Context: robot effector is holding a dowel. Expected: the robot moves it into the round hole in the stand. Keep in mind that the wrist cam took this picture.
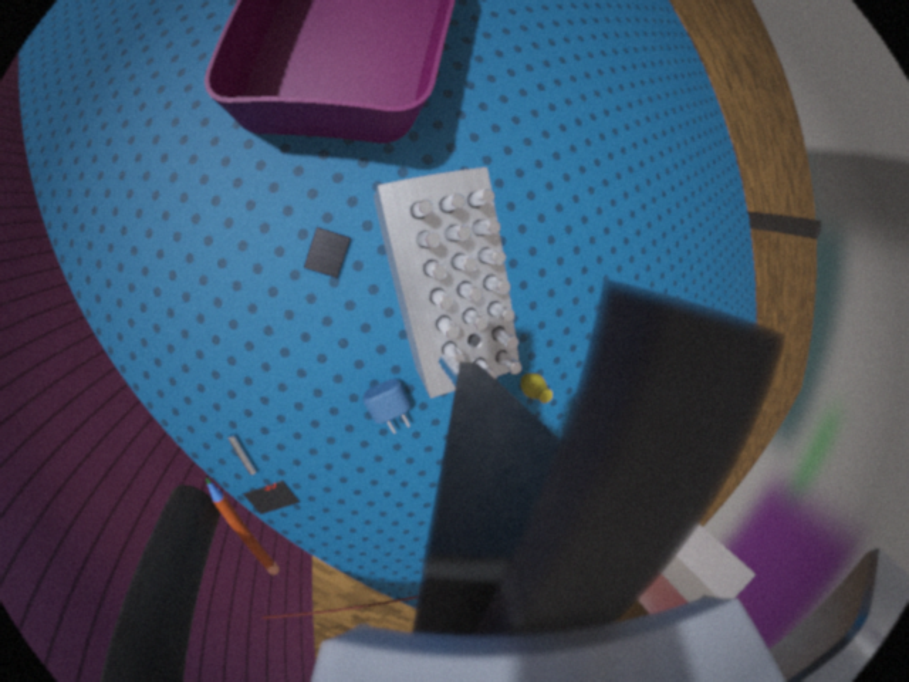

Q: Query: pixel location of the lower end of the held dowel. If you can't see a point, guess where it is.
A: [445, 360]
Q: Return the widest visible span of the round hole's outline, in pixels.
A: 15 px
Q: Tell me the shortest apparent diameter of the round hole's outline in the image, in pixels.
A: 13 px
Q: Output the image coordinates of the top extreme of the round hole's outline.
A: [474, 333]
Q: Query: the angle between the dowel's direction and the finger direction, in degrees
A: 18.4 degrees
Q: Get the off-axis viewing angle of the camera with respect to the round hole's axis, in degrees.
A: 27.2 degrees
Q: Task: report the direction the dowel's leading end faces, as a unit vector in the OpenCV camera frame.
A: [-0.31, -0.31, 0.90]
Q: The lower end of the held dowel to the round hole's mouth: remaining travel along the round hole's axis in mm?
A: 36 mm
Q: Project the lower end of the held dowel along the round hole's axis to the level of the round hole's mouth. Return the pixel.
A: [429, 339]
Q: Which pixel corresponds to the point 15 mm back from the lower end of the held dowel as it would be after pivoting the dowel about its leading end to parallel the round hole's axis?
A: [454, 372]
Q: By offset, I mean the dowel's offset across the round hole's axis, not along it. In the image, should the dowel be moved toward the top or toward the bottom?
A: Bottom
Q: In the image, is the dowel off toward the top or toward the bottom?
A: Top
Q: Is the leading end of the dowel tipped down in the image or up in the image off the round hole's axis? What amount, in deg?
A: Up, 1.0 degrees
